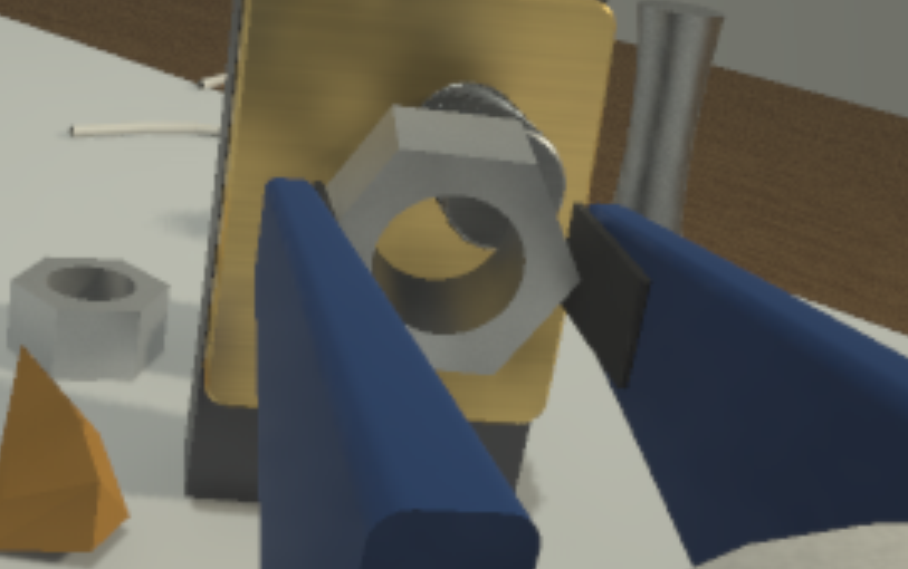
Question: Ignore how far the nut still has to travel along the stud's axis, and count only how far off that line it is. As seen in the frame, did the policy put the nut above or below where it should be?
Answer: Below

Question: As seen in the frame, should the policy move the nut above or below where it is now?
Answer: Above

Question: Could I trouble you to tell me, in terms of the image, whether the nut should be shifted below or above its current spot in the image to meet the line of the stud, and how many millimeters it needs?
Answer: Above, 2.5 mm

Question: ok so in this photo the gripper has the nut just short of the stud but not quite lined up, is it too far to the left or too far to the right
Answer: too far to the left

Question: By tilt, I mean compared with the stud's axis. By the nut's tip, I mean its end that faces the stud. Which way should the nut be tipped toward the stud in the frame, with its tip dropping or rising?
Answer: dropping

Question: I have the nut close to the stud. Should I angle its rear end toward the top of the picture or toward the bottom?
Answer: Top

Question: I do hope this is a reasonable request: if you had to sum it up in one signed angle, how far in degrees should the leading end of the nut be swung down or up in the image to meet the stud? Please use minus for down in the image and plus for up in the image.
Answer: -6°

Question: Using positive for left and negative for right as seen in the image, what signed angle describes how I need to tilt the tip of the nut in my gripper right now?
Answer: 6°
